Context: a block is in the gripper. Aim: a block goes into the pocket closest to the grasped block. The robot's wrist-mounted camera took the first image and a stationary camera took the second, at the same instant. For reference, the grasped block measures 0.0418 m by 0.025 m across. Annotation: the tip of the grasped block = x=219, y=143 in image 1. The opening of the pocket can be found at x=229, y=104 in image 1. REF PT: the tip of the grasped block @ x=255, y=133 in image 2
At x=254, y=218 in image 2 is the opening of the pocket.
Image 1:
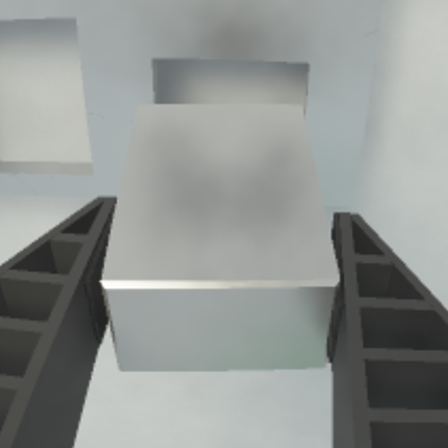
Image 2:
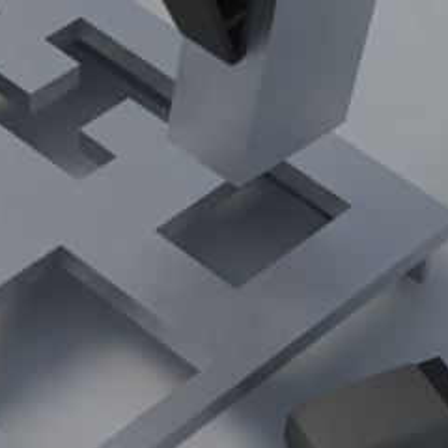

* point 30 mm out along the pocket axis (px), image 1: x=223, y=157
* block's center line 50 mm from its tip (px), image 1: x=220, y=274
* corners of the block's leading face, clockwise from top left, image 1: x=142, y=105, x=297, y=106, x=291, y=179, x=147, y=180
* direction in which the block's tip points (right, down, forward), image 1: [-0.09, -0.62, 0.78]
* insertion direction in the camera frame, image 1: [-0.03, -0.62, 0.79]
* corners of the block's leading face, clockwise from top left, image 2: x=170, y=141, x=273, y=81, x=339, y=124, x=237, y=188
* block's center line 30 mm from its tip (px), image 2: x=276, y=34
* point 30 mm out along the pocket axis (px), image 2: x=268, y=131
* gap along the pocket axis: 28.2 mm
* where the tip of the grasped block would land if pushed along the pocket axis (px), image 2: x=243, y=214
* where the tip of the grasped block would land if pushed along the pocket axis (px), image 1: x=226, y=95
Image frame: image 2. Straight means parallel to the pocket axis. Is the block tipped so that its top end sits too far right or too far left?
right
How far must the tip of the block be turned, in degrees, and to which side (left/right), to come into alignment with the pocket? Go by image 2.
2 degrees, right
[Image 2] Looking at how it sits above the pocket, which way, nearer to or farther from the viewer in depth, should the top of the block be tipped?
Toward the viewer
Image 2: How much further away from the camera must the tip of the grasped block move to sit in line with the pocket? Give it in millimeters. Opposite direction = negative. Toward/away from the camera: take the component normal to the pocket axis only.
-0.9
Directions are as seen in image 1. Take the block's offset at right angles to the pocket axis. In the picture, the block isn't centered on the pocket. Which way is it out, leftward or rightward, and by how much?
Leftward, 1.4 mm
